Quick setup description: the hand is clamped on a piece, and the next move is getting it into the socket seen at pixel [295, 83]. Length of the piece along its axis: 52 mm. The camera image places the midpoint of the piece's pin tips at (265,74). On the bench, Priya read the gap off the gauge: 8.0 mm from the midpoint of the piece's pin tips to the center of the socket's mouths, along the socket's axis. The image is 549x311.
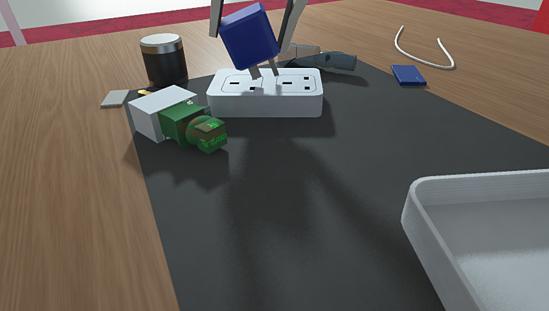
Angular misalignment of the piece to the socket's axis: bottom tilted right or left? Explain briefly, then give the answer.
Bottom at (265,74)
50 mm back along its center line: (241,17)
If it were straight, that would be at (263,12)
The difference has a component of 22.0 px left
At about 1.29 px/mm, that's 22.0 / 1.29 = 17.1 mm
Its top leans asin(17.1 / 50) = 20° that way, so its bottom points right
Answer: Right

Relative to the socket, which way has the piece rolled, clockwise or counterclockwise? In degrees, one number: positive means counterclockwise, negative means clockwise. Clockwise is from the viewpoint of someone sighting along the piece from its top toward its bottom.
8
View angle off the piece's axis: 70°
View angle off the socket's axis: 67°
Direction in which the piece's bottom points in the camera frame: [0.37, 0.75, 0.55]
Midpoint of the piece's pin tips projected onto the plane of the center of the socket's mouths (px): (265,83)
